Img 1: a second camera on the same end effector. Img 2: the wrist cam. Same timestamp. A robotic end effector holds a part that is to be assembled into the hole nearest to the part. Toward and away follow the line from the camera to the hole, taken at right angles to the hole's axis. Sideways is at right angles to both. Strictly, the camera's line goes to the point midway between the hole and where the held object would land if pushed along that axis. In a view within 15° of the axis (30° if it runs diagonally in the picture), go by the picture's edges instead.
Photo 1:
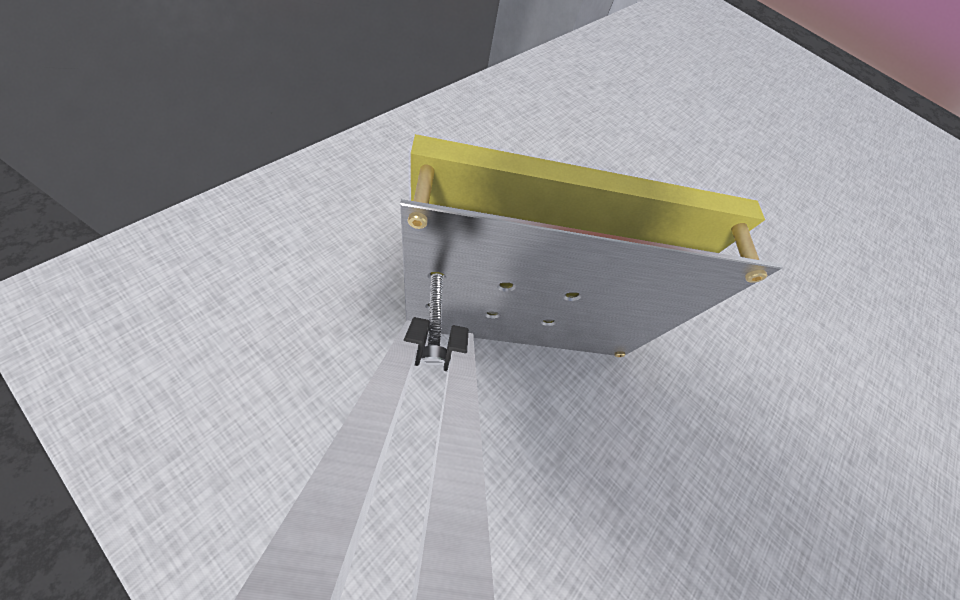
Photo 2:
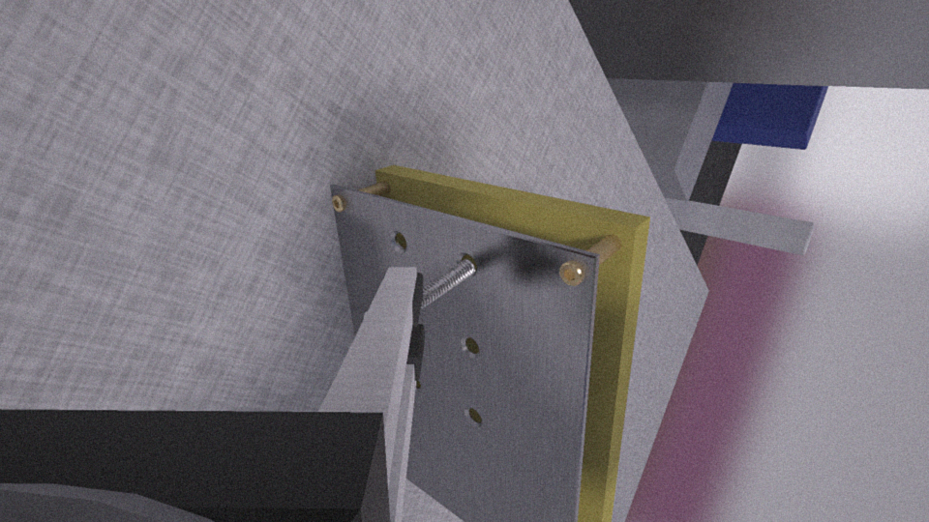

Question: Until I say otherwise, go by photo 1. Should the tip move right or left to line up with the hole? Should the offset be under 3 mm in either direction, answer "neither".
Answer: neither
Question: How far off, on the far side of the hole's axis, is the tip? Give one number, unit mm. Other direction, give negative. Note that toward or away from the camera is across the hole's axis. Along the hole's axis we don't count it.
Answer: -1.2
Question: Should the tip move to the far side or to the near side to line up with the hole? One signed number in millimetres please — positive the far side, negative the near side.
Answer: 1.2
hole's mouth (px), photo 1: [436, 276]
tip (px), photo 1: [437, 276]
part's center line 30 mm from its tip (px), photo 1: [433, 347]
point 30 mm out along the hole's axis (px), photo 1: [426, 346]
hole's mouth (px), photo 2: [466, 265]
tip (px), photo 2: [468, 266]
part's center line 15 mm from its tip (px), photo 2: [432, 290]
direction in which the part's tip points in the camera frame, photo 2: [0.66, -0.43, 0.62]
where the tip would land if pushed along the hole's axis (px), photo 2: [469, 266]
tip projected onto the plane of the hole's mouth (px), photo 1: [437, 275]
